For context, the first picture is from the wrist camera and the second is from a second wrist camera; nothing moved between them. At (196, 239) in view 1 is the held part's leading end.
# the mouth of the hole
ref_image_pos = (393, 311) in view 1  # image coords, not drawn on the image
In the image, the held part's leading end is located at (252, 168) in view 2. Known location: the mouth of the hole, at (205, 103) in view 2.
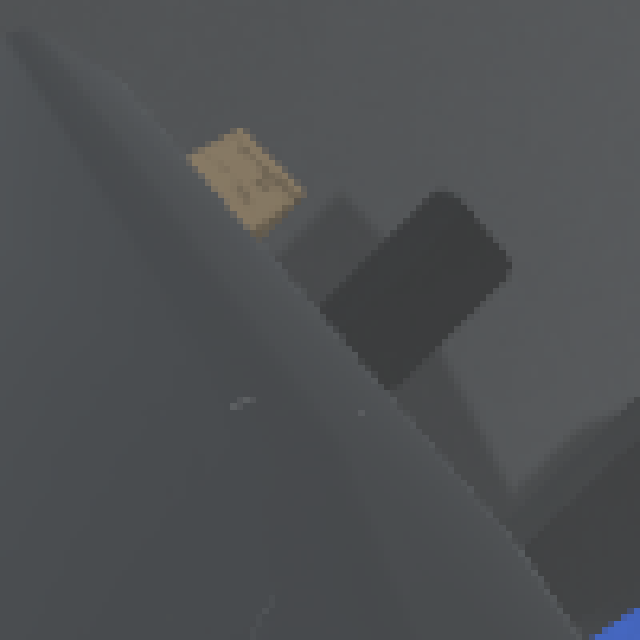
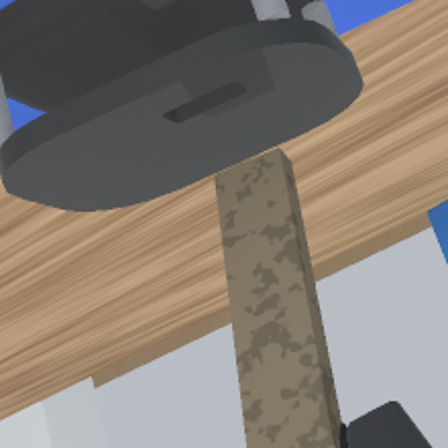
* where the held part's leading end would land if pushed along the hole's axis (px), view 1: (305, 273)
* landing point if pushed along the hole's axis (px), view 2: (231, 104)
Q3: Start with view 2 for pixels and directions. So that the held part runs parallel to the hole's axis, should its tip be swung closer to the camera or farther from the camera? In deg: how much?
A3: 23° closer
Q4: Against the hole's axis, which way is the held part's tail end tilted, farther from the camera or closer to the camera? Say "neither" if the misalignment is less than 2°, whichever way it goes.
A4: closer
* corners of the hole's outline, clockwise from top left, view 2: (159, 115), (234, 80), (249, 90), (177, 124)
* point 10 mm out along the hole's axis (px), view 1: (304, 284)
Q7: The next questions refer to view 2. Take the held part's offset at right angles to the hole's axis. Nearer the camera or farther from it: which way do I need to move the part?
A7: Nearer the camera.
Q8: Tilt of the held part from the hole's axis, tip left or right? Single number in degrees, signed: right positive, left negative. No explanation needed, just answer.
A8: 8
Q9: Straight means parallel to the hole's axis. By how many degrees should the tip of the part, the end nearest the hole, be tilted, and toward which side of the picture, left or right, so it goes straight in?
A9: 8° to the left
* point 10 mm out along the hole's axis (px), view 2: (223, 158)
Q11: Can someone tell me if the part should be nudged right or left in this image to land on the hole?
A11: It should be nudged left.
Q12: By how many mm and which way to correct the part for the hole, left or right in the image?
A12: 4.1 mm left
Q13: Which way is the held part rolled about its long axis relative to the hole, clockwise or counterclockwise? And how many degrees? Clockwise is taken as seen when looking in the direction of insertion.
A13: 0°
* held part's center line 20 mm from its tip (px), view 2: (268, 269)
